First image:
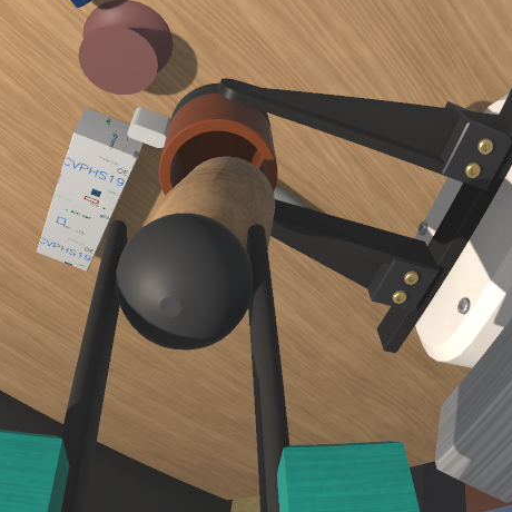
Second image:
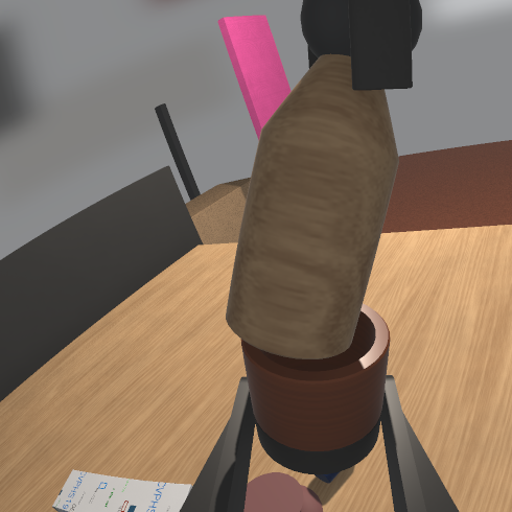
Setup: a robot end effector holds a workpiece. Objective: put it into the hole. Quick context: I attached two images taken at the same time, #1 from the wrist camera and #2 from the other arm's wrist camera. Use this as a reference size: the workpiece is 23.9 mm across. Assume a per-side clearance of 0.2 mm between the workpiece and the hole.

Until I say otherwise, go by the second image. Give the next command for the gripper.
Tilt the workpiece's tail end 14.1° left and 10.8° to the near side, pivoting on its leading end. Move the workpiece 5.1 mm right and 3.8 mm to the far side. Then push it straight in.
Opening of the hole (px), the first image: x=218, y=175
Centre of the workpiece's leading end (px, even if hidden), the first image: x=227, y=203
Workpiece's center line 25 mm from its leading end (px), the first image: x=213, y=229
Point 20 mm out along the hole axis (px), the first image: x=216, y=215
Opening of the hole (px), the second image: x=315, y=330
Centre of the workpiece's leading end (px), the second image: x=288, y=327
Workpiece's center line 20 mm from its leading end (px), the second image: x=312, y=223
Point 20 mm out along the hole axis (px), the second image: x=313, y=238
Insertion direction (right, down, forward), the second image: [-0.01, 0.93, 0.37]
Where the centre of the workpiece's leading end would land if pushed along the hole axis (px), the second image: x=290, y=343
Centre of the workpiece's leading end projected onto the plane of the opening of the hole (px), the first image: x=227, y=196
